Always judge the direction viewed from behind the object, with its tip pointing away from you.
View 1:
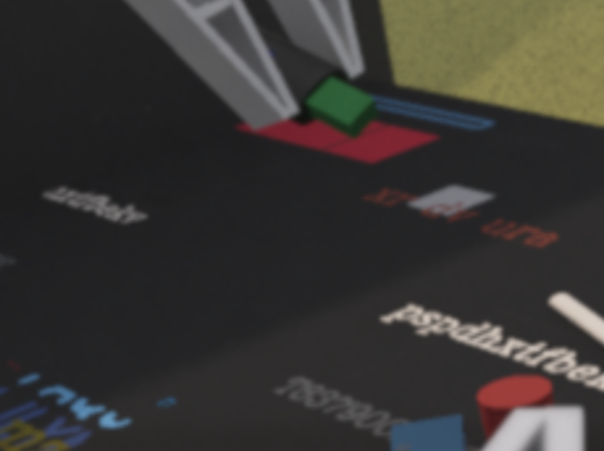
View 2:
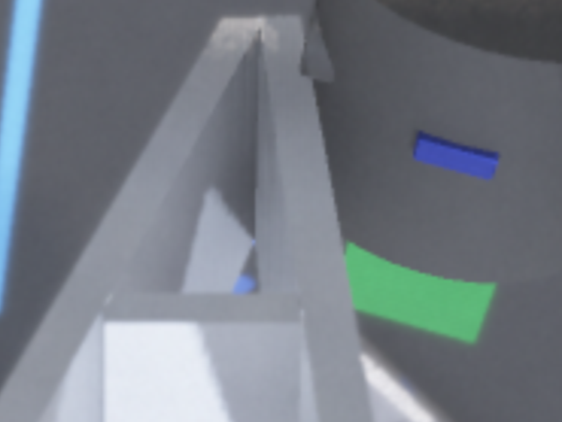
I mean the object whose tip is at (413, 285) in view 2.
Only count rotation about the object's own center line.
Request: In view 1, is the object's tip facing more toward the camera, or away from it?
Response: Toward
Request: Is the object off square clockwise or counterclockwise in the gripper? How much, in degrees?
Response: 17 degrees clockwise
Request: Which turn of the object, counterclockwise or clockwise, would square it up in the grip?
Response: Counterclockwise
